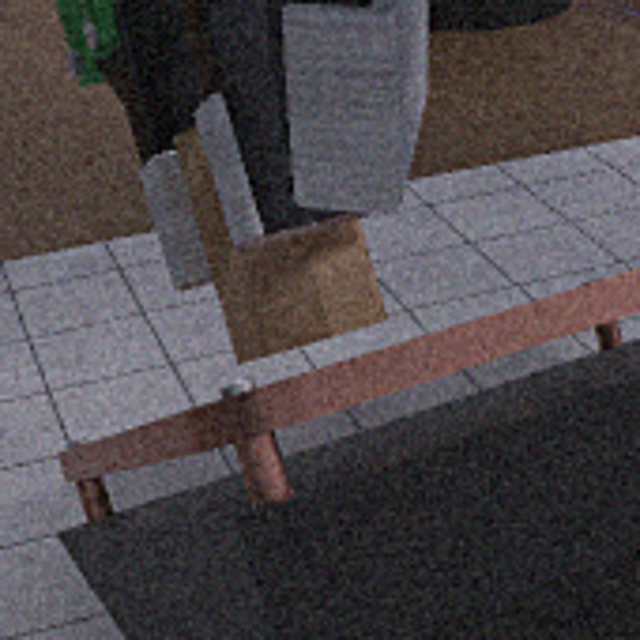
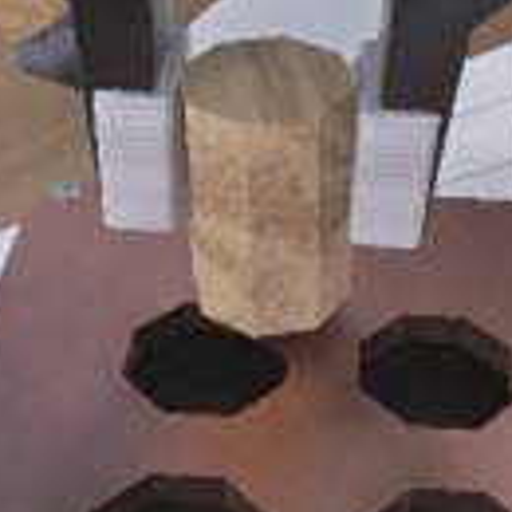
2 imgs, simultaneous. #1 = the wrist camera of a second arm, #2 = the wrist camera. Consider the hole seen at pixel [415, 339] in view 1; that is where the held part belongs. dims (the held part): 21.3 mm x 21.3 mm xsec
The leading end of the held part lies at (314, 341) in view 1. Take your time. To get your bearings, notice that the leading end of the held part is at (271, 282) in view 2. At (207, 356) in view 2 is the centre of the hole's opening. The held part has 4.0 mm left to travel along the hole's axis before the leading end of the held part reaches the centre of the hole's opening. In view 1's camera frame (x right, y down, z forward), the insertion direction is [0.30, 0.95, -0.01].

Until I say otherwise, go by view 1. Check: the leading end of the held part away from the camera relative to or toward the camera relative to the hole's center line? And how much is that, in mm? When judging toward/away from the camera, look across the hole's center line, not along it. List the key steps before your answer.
View 1: tip at (314, 341), hole at (415, 339)
View 2: tip at (271, 282), hole at (207, 356)
Let g be the gap along the axis, d the offset away from view 1's camera, and s the offset to the right in view 1
s ≈ -13.8 mm
In view 1 it looks 4.0 mm out along the axis: 1.0 g = 4.0
In view 2 it looks 9.5 mm across the axis (right is positive): 0.86 d - 0.51 s = 9.5
Solving: g = 4.0 mm, d = 2.9 mm
So: away, 2.9 mm
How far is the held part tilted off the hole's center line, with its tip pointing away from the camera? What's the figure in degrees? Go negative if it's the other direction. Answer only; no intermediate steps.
+2
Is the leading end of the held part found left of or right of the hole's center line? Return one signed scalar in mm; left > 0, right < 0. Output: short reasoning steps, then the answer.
Tip at (314, 341), hole at (415, 339)
Gap along the axis ≈ 4.0 mm
Pushed straight in, it lands at (322, 368)
Its miss has a component of 97.8 px left
Scale that way ≈ 7.09 px/mm
Offset = 97.8 / 7.09 = 13.8 mm
So: +13.8
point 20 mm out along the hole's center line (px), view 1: (373, 203)
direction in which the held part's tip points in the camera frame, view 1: [0.28, 0.96, 0.02]
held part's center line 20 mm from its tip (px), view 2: (268, 166)
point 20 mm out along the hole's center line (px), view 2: (204, 240)
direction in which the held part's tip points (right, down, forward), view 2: [-0.01, 0.78, 0.63]
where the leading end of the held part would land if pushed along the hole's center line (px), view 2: (271, 303)
